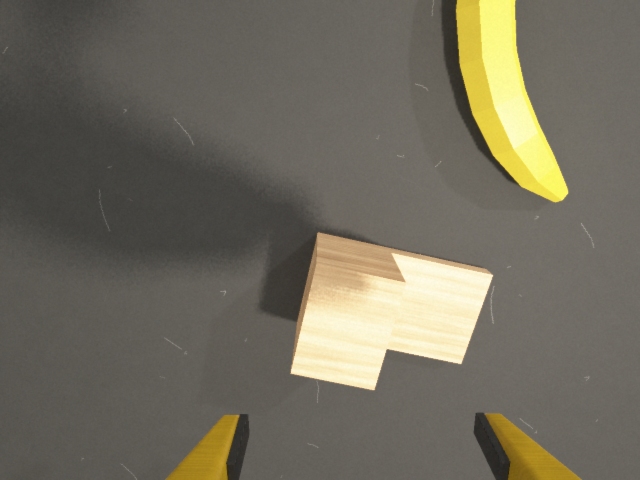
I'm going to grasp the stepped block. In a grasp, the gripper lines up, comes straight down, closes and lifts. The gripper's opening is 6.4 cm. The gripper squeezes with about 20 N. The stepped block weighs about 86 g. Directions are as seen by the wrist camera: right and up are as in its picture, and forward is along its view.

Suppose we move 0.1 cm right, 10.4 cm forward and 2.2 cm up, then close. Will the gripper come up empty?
No

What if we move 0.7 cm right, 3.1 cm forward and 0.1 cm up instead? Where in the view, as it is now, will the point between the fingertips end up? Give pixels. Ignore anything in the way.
(371, 382)

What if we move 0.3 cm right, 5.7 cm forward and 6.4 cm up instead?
(355, 211)

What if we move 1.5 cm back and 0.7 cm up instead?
(367, 419)

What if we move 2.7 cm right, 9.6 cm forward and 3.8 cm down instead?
(395, 417)

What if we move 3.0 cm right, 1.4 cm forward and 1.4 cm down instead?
(451, 446)

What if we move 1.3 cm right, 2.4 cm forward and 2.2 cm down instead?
(393, 457)

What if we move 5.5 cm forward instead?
(348, 366)
